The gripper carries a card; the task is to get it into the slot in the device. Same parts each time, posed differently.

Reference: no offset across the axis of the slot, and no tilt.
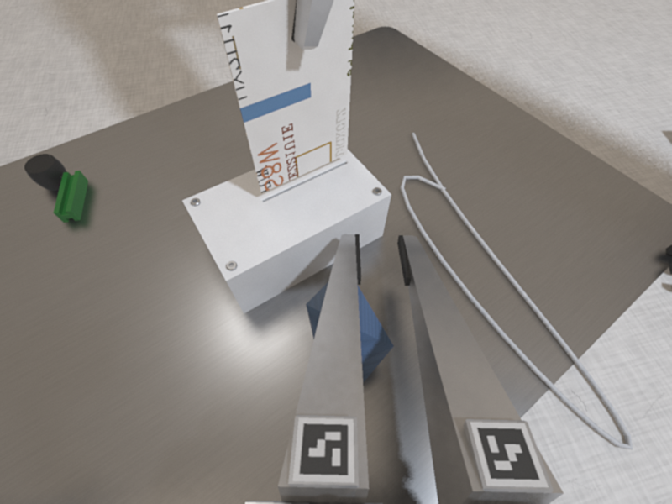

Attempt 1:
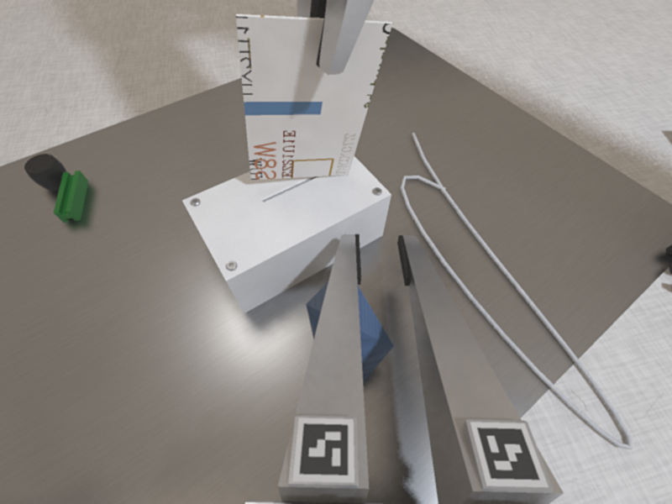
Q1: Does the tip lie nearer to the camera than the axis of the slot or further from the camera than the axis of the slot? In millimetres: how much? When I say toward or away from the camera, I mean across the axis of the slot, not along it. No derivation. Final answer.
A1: Nearer, 0.3 mm

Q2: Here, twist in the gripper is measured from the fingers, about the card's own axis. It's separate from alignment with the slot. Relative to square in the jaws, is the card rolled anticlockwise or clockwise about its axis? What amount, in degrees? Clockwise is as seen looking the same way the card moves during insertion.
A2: Clockwise, 22°
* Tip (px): (301, 176)

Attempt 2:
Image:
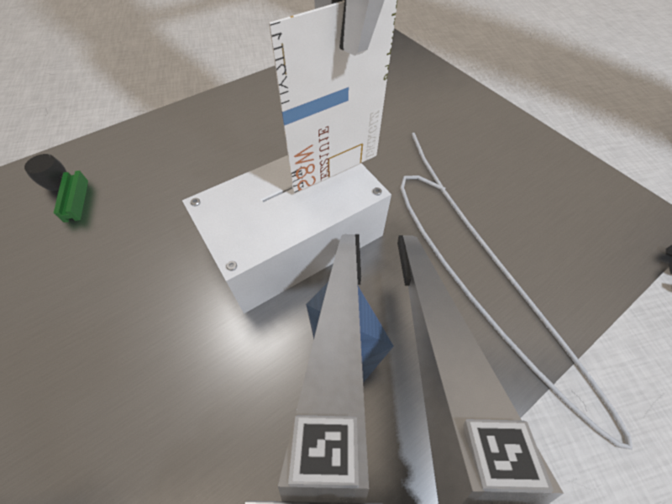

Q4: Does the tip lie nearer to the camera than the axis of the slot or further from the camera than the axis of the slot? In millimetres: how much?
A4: Further, 1.8 mm

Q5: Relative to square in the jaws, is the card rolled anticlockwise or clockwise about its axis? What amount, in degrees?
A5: Clockwise, 14°
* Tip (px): (336, 173)

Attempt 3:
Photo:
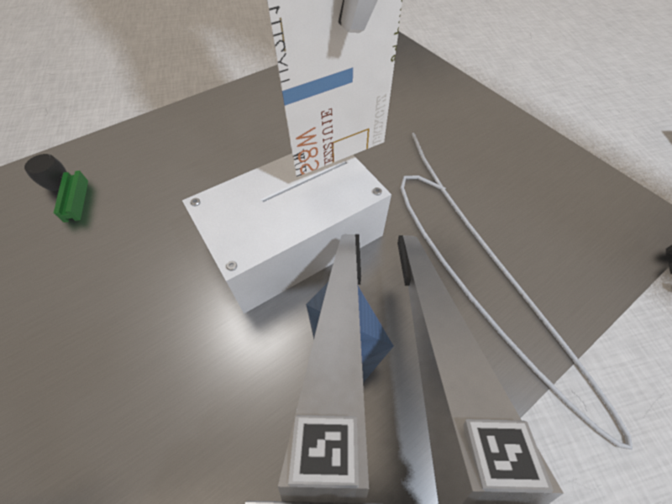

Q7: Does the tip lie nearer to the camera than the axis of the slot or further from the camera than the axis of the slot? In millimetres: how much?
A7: Further, 5.5 mm
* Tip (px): (341, 158)

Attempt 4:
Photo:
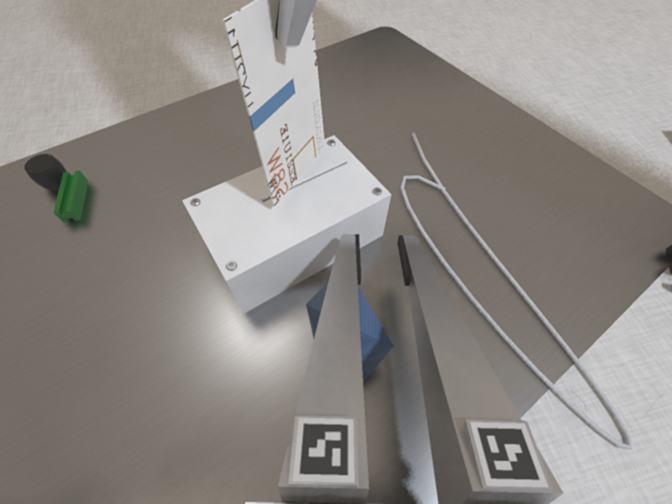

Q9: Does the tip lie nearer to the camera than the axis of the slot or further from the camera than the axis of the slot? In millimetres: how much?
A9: Further, 1.3 mm

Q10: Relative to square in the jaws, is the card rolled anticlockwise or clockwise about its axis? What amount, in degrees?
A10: Anticlockwise, 29°
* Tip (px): (301, 174)

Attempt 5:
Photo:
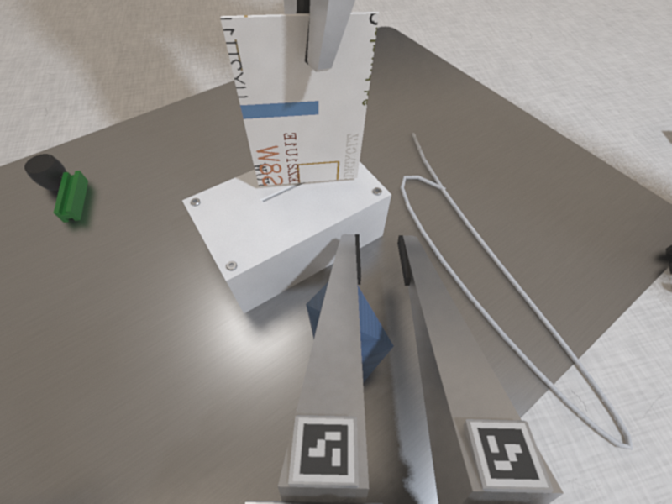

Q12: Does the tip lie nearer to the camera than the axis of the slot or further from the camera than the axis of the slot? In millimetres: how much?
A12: Nearer, 3.8 mm

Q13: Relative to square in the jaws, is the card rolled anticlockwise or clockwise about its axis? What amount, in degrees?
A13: Clockwise, 25°
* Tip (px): (308, 181)

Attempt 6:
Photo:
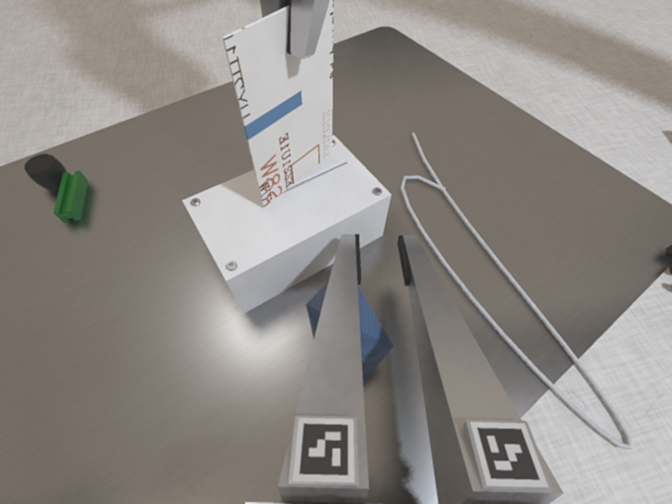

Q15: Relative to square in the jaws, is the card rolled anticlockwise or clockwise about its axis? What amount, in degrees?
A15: Clockwise, 4°
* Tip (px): (299, 178)
